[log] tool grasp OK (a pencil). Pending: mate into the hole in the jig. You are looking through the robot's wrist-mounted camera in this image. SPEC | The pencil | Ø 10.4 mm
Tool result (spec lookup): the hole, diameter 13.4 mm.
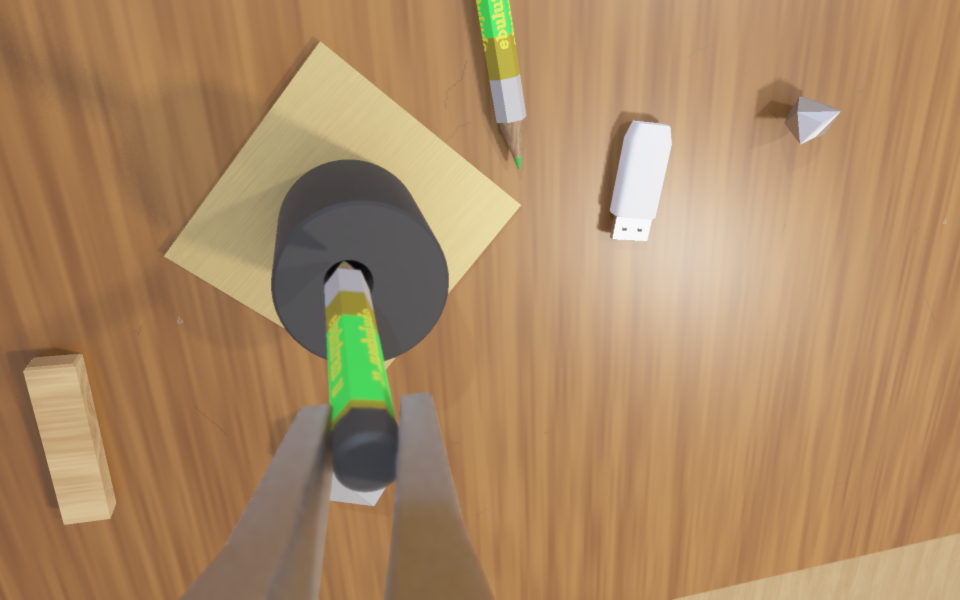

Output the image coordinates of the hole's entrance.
(348,283)
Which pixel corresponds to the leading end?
(343,263)
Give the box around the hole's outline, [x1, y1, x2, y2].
[323, 259, 373, 306]
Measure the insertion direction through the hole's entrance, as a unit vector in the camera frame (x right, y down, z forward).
[-0.23, -0.38, 0.90]
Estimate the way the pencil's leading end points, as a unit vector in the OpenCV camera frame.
[-0.22, -0.38, 0.90]
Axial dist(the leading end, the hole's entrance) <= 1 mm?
No
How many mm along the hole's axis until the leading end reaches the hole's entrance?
5.6 mm
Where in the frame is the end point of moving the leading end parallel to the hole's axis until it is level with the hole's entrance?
(342,256)
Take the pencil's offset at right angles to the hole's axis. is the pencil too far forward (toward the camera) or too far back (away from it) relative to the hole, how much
too far forward, 7.8 mm
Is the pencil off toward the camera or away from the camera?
toward the camera
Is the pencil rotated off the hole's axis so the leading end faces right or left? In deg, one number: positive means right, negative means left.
1
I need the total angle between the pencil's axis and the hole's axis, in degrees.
1
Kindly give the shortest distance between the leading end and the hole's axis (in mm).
7.8
